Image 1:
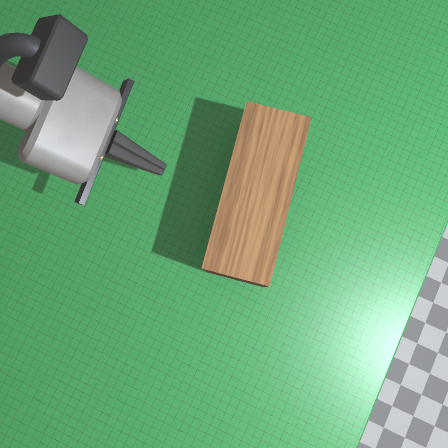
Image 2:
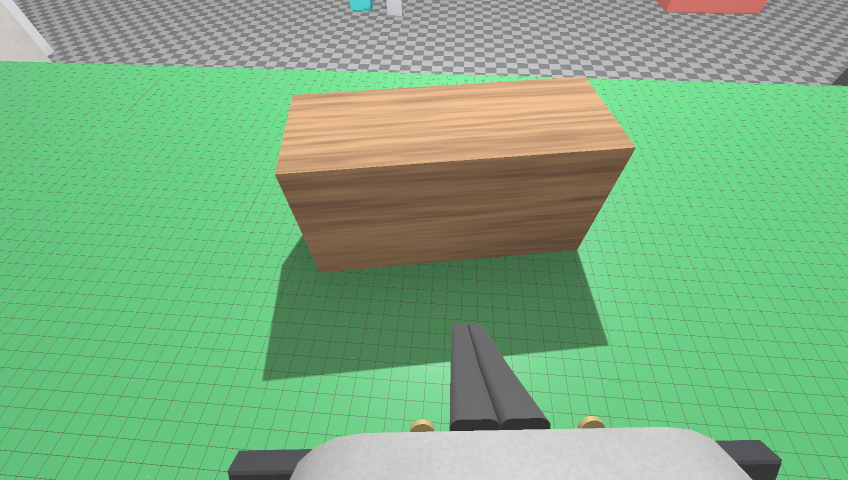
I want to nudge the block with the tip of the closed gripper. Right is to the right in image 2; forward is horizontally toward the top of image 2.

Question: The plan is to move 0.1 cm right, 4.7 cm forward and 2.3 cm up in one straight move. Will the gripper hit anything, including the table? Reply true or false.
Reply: false

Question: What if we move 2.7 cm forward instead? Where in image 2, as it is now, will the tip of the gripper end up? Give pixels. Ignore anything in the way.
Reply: (462, 272)

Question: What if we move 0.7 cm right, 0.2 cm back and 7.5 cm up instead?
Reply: (534, 196)

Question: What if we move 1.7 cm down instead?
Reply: (463, 348)

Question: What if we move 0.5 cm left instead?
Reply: (453, 331)
